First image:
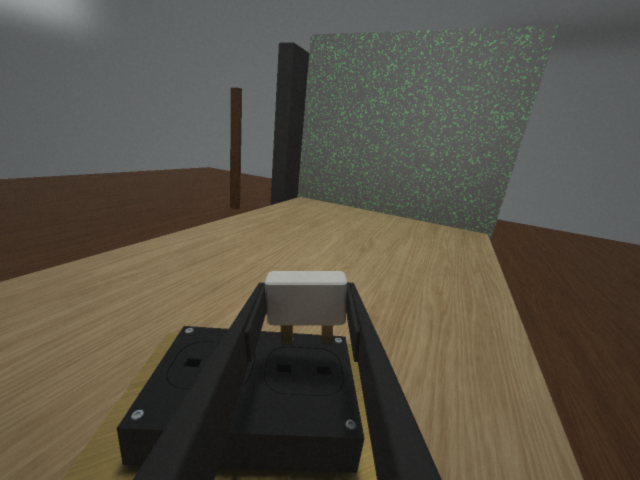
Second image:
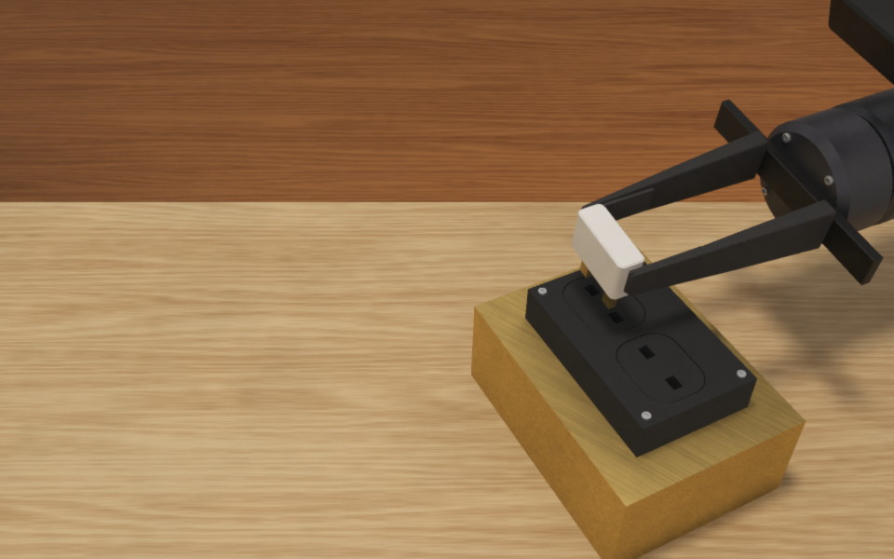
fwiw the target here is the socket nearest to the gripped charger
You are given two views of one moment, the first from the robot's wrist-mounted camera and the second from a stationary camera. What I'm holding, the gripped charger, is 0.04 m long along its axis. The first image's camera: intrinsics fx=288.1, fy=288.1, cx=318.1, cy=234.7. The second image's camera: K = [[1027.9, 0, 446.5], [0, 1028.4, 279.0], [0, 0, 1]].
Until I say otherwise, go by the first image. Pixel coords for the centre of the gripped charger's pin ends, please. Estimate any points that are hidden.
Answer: (307, 342)

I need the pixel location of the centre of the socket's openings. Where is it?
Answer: (304, 368)

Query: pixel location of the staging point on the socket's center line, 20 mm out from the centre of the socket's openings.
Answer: (307, 338)

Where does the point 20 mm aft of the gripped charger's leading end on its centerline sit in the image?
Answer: (306, 311)

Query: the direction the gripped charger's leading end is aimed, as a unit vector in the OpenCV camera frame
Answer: [0.00, 0.95, 0.31]

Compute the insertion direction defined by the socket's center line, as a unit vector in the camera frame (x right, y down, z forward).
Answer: [-0.10, 0.94, 0.32]

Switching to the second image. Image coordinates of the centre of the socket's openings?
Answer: (603, 303)

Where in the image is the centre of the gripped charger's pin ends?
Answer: (597, 288)

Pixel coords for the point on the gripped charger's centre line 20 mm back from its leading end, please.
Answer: (603, 262)

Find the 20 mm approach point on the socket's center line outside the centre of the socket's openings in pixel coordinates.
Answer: (608, 275)

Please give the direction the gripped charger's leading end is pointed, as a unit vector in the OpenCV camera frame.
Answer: [-0.06, 0.65, 0.76]

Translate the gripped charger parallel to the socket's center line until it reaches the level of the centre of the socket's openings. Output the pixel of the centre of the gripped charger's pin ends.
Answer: (594, 306)

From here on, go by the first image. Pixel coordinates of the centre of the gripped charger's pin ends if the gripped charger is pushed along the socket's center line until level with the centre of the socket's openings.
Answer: (305, 361)

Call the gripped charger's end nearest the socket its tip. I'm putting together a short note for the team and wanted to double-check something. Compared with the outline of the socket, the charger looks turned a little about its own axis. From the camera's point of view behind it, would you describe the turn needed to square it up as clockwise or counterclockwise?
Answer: Counterclockwise

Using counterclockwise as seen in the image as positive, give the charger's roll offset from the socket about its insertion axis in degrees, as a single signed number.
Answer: -2

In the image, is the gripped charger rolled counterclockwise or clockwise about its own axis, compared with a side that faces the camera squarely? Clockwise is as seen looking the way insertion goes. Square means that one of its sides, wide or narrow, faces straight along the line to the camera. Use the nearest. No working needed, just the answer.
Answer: clockwise

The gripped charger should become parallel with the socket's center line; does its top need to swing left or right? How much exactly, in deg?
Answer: 6 deg right

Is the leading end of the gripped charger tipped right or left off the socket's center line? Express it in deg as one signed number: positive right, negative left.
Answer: +6

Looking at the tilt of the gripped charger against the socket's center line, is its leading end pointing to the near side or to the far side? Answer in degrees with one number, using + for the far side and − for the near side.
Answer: 0

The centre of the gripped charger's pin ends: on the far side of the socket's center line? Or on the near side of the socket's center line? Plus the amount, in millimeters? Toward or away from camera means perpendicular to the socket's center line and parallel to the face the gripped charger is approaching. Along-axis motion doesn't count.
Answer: 5.8 mm to the far side

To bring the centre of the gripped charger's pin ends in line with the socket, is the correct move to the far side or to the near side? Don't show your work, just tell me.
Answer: near side
